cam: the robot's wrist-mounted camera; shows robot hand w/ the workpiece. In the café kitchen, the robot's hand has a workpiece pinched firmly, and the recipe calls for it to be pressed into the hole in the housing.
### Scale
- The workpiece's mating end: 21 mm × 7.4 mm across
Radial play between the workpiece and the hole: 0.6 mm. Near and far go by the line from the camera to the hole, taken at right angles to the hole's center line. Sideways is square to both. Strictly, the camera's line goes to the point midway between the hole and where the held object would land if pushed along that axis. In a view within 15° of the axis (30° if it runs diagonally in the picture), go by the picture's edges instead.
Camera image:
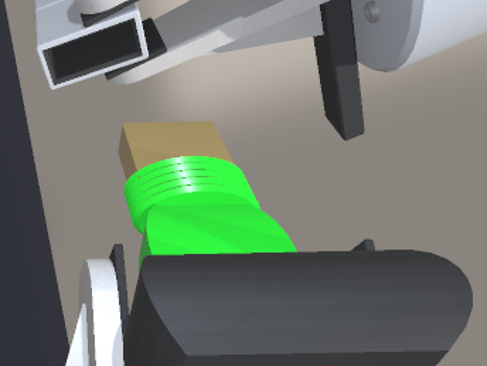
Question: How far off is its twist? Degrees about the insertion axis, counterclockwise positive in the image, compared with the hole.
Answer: -21
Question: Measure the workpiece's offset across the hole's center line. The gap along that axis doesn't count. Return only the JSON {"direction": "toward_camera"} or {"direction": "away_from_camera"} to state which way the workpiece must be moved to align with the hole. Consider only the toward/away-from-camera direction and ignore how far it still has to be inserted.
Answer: {"direction": "toward_camera"}
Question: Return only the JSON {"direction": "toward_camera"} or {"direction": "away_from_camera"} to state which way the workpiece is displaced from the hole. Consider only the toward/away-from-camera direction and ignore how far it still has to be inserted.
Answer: {"direction": "away_from_camera"}
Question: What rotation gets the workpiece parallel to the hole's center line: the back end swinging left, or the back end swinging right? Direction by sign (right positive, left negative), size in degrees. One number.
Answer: -3
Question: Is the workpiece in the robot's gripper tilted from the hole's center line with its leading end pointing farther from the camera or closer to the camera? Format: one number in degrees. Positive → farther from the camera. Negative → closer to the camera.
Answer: 0
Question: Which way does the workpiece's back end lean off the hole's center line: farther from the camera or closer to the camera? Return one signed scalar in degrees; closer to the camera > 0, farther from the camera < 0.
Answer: 0
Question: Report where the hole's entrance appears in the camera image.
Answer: (92, 53)
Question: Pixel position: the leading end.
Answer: (163, 135)
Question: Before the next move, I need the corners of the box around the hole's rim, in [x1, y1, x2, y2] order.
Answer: [46, 22, 138, 81]
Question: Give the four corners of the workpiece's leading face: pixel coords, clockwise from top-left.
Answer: (123, 122), (209, 120), (202, 146), (119, 148)
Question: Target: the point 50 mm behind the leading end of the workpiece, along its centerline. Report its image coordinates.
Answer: (222, 285)
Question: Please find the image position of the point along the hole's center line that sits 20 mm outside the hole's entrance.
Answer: (98, 93)
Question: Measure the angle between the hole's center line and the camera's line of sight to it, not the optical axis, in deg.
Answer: 27°
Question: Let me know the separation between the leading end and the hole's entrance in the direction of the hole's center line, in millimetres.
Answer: 29.1 mm
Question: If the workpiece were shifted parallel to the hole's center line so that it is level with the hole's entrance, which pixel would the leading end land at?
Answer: (147, 73)
